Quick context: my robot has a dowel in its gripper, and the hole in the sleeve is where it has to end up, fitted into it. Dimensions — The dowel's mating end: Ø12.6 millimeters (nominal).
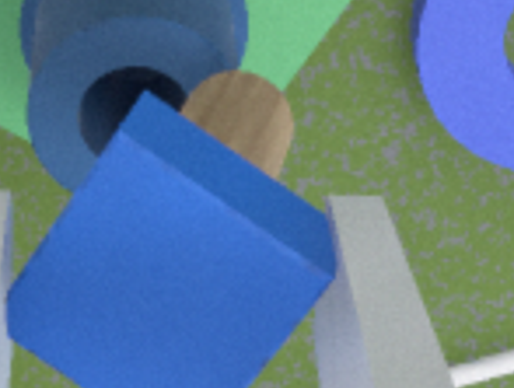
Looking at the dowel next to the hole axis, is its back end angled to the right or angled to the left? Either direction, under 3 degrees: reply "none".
Left
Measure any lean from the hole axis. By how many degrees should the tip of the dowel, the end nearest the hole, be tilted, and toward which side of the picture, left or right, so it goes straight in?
10.2° to the left
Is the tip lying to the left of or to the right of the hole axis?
Right
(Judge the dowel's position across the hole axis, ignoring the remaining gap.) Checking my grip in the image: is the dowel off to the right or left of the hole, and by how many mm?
Right, 11.8 mm
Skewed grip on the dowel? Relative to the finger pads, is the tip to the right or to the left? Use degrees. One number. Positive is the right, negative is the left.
11.3
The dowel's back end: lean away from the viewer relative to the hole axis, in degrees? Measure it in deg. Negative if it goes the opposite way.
-11.7
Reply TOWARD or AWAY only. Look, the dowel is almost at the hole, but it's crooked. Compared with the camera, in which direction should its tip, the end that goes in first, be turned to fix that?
TOWARD
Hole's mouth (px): (134, 118)
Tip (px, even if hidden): (238, 122)
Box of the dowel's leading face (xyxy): [192, 77, 284, 166]
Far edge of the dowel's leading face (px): (239, 166)
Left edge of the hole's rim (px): (77, 122)
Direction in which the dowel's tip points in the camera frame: [0.22, -0.38, 0.90]
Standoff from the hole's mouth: 1.6 mm
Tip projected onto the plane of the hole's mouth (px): (237, 116)
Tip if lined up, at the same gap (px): (134, 124)
